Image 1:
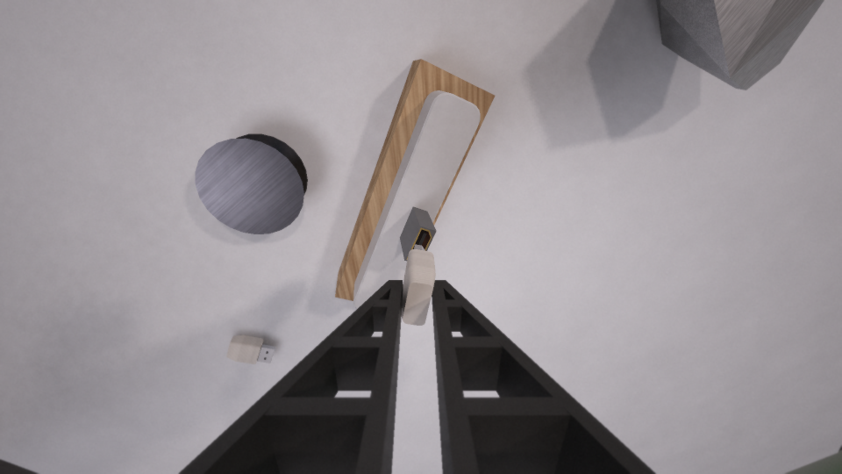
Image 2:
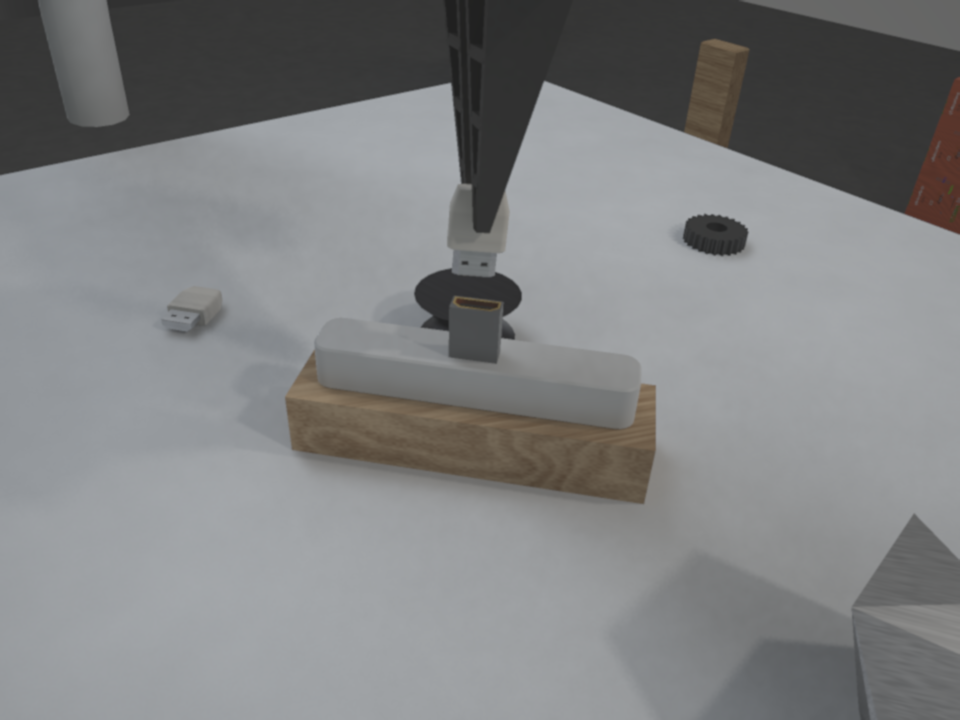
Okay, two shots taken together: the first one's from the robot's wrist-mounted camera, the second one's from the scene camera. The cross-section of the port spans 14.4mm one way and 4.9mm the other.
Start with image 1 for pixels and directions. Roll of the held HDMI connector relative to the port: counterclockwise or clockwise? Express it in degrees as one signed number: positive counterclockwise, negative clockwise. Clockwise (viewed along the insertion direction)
12
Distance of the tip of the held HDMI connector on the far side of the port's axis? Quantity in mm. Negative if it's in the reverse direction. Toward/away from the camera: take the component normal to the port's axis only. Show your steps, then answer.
Image 1: tip at (417, 261), port at (420, 246)
Image 2: tip at (473, 273), port at (476, 304)
Let g be the gap along the axis, d the offset away from image 1's camera, and s the offset to the right in image 1
s ≈ -2.8 mm
In image 1 it looks 5.3 mm out along the axis: 0.51 g + 0.86 d + 0.02 s = 5.3
In image 2 it looks 9.8 mm out along the axis: 0.85 g - 0.24 d - 0.46 s = 9.8
Solving: g = 10.1 mm, d = 0.2 mm
So: 0.2
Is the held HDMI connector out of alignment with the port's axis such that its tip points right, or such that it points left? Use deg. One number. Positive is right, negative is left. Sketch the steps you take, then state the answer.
Tip at (417, 261)
20 mm back along its center line: (417, 289)
If it were straight, that would be at (426, 294)
The difference has a component of 7.4 px left
At about 3.09 px/mm, that's 7.4 / 3.09 = 2.4 mm
Its rear end leans asin(2.4 / 20) = 7° that way, so its tip points right
So: 7
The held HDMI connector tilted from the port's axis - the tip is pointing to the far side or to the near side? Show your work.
If it were straight, the held HDMI connector would be seen about 34° from end-on
It's seen about 27° from end-on
Its rear end leans 34 - 27 = 7° to the near side, so its tip points to the far side
So: far side
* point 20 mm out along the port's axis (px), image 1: (429, 273)
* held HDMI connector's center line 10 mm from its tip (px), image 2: (476, 244)
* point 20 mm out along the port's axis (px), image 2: (478, 250)
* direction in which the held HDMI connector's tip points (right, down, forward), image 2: [-0.10, 0.89, 0.44]
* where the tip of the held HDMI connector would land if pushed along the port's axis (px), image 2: (472, 300)
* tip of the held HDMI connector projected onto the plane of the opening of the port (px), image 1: (413, 248)
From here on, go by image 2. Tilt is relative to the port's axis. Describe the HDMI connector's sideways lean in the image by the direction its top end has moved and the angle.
Right, 3°
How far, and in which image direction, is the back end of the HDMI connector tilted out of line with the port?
3° to the right
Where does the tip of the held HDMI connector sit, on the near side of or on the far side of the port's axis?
far side
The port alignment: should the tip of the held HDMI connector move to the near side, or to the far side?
near side
